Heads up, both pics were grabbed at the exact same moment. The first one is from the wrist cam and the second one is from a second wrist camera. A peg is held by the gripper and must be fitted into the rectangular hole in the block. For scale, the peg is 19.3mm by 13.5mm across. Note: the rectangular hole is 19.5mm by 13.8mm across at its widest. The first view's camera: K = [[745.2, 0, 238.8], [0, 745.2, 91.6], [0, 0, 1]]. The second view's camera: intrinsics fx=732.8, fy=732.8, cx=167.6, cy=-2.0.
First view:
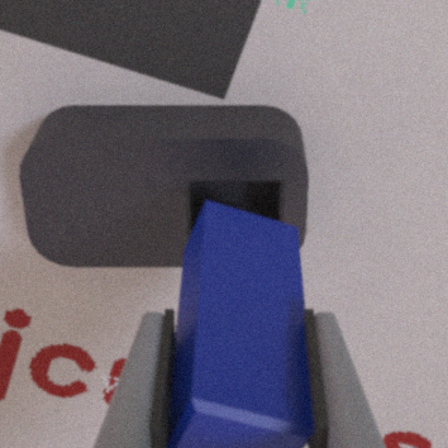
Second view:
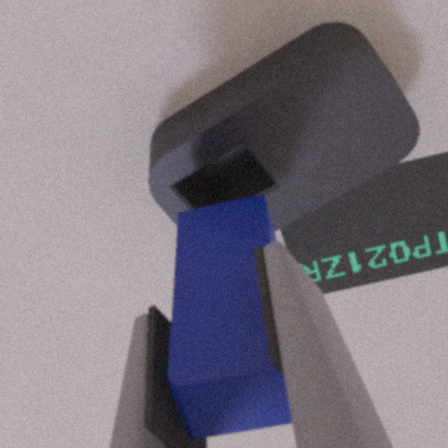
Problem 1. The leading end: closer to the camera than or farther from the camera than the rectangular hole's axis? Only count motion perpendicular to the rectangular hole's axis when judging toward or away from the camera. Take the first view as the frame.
closer
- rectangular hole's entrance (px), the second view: (224, 186)
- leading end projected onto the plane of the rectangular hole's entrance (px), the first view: (240, 203)
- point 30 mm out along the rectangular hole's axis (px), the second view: (234, 281)
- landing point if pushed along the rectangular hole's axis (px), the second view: (224, 194)
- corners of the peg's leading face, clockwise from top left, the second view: (184, 212), (260, 196), (272, 239), (197, 254)
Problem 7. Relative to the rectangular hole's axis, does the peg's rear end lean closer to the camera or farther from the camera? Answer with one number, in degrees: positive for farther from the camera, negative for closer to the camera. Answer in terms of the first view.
5
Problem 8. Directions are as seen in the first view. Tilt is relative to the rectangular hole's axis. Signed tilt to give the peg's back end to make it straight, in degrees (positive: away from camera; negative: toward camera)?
-5°
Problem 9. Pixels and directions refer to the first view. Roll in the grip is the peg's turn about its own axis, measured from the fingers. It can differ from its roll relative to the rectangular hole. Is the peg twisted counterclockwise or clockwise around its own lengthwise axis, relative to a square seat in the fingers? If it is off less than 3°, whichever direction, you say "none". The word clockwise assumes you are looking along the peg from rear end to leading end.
clockwise
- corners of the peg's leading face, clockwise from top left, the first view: (209, 202), (290, 226), (269, 265), (191, 243)
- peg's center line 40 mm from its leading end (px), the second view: (235, 369)
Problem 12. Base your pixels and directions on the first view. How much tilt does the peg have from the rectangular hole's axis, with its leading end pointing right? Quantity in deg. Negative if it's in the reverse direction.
0
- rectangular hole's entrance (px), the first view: (234, 210)
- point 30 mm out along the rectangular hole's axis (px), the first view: (234, 305)
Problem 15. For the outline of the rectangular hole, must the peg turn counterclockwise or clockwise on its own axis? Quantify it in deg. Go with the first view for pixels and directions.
counterclockwise, 20°
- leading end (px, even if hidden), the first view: (240, 234)
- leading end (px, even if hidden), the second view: (228, 226)
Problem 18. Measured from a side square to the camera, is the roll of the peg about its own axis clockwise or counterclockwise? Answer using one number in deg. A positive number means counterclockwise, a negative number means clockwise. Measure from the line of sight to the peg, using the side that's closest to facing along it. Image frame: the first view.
-20
